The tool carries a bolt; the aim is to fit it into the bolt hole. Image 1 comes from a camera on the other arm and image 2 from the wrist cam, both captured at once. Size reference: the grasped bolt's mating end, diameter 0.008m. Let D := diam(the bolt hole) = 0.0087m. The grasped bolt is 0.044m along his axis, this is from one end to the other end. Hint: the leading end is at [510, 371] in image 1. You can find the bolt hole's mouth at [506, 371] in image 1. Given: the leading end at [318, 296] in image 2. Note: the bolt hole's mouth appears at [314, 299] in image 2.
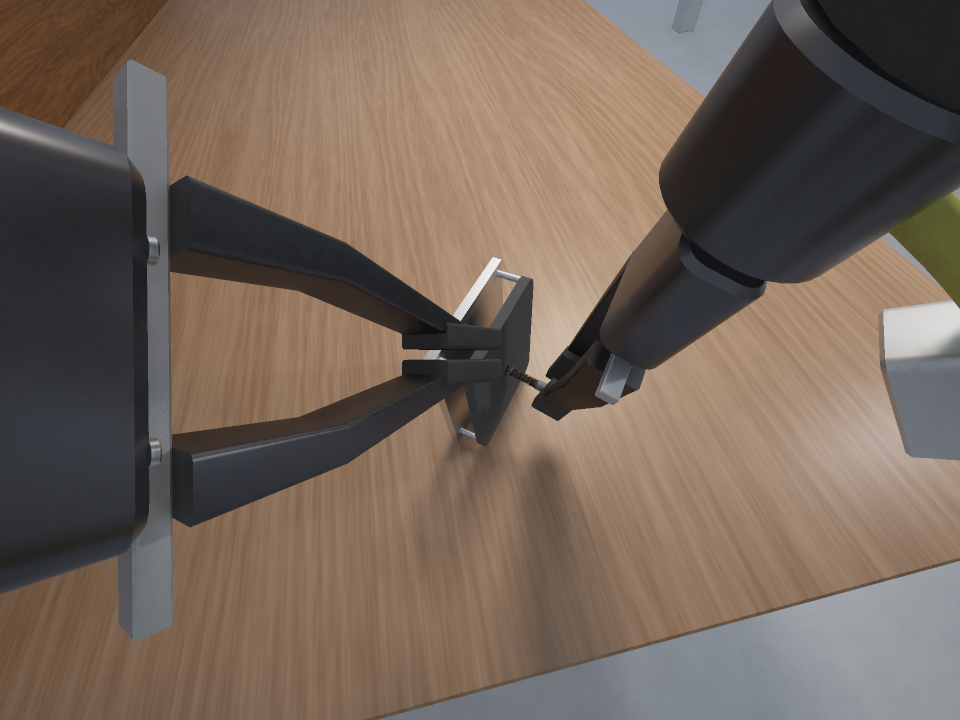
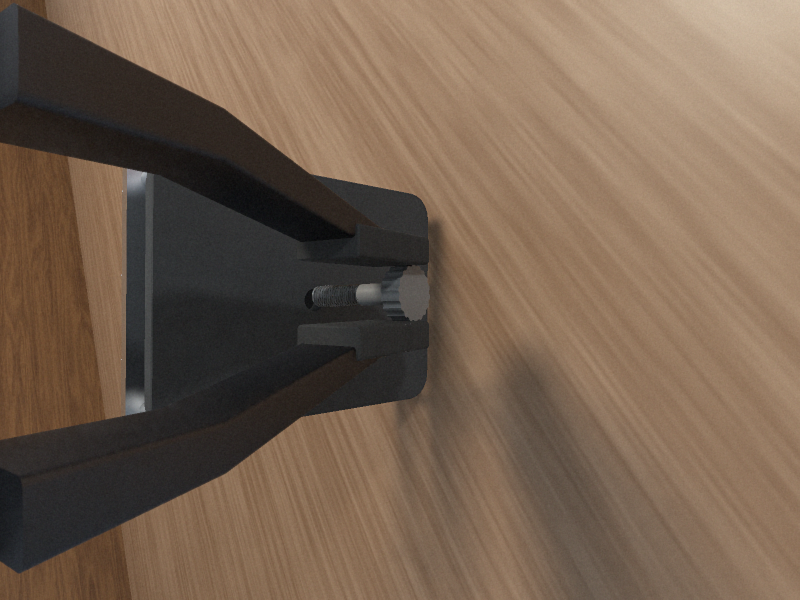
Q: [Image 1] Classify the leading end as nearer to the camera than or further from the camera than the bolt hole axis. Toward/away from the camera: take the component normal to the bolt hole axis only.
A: further

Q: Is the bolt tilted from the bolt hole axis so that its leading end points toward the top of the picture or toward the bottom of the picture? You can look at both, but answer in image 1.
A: up

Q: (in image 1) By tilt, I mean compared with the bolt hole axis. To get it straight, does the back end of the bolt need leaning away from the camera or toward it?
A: Toward the camera

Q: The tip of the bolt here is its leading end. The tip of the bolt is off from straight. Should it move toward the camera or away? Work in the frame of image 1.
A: away
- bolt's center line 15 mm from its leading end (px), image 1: [528, 379]
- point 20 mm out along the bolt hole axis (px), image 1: [530, 380]
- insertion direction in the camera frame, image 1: [-0.89, -0.34, 0.31]
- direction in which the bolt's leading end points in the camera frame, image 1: [-0.89, -0.45, 0.08]
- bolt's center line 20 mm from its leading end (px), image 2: [358, 295]
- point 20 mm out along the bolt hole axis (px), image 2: [343, 300]
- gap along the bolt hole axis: 3.0 mm
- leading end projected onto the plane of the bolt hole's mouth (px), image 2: [314, 296]
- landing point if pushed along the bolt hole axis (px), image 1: [507, 369]

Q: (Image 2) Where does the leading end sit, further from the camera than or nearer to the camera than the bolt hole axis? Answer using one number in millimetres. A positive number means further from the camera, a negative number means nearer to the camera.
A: +0.1
